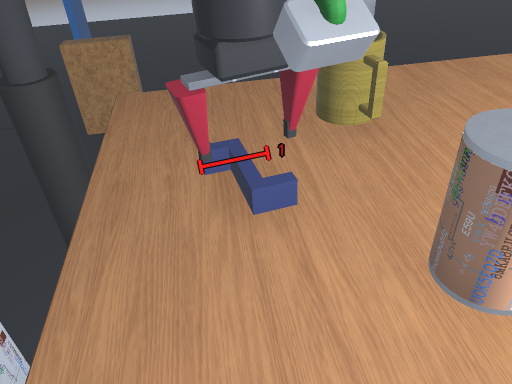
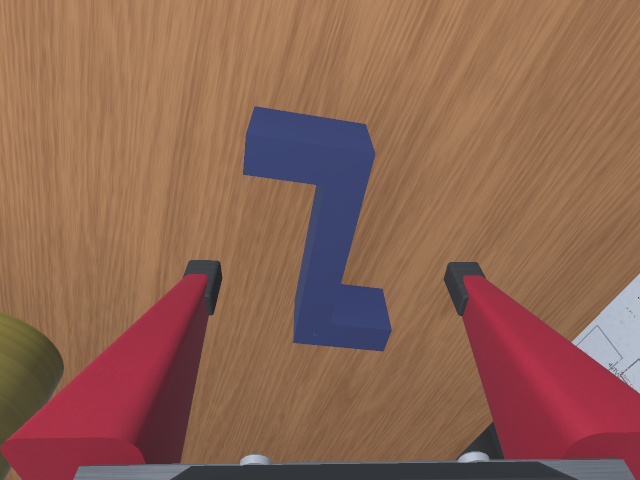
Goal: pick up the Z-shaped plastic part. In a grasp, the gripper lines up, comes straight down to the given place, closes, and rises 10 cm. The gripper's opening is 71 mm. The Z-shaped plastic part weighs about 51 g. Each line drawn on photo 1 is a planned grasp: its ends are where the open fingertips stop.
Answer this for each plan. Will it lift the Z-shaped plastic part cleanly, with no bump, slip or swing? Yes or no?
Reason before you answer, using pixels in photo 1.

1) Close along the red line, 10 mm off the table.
Open fingertips: (200, 166) and (267, 153)
Way in: clear.
The fingers overlap it by 17 mm from their tips.
Width at the pads: 41 mm
Once gripped, the pads press on it head-on.
Weight: about 51 g
Center of mass: (245, 173), 36 mm horizontally from the middle of where it's gripped
The pads can hold that.
Answer: Yes
